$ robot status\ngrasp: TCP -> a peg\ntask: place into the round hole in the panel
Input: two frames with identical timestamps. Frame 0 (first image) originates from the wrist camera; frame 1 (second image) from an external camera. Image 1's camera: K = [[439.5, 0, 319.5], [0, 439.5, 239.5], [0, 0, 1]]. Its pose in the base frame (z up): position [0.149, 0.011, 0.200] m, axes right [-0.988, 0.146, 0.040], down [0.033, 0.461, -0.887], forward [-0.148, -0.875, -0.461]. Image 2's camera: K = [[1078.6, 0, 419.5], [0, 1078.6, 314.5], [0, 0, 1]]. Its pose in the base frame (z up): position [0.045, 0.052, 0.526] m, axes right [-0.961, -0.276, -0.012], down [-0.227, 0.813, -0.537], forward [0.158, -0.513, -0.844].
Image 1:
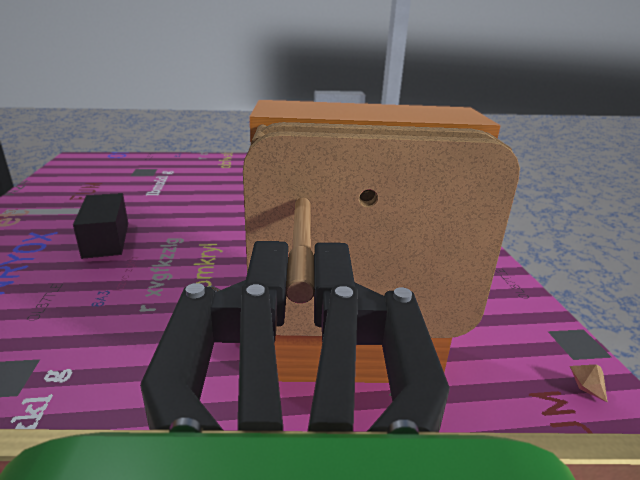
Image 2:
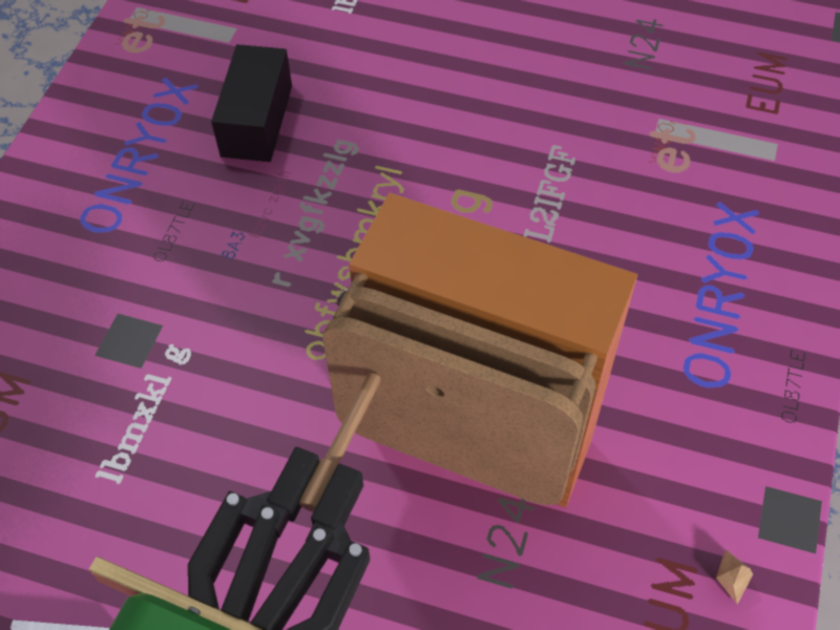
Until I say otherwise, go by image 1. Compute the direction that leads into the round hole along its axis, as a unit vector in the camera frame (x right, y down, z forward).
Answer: [-0.02, -0.46, 0.89]

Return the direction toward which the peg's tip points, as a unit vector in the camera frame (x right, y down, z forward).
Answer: [-0.02, -0.46, 0.89]

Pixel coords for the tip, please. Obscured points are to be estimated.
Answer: (302, 203)

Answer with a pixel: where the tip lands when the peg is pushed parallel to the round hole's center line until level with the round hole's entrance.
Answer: (302, 202)

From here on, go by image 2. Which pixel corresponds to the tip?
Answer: (375, 375)

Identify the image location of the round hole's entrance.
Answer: (435, 391)

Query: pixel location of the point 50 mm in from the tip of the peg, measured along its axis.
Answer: (323, 476)

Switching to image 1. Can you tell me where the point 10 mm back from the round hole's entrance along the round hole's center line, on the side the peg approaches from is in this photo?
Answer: (371, 208)

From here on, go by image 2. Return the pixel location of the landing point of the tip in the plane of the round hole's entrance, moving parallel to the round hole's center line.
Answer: (376, 373)

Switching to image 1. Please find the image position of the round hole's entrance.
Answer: (368, 198)

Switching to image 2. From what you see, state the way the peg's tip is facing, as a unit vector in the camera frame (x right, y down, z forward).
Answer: [0.39, -0.78, 0.49]

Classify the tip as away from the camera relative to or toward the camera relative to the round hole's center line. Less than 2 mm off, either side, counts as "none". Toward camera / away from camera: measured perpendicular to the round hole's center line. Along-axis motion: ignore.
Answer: Away

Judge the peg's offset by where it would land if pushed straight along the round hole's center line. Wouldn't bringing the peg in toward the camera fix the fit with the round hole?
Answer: Yes
